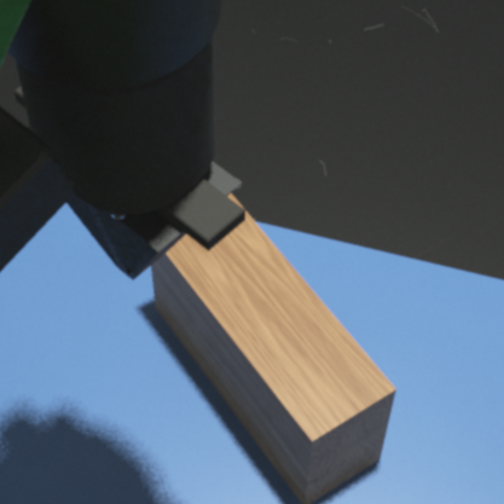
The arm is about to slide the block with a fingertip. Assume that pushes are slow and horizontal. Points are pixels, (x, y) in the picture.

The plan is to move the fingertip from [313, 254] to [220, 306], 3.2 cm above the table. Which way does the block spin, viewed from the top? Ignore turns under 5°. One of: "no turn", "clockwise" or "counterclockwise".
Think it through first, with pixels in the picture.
In the picture, it goes mostly left.
The center of mass is at [264, 344].
The push's line passes above the center of mass.
Pushing left, above the center of mass, turns it counterclockwise.
Answer: counterclockwise
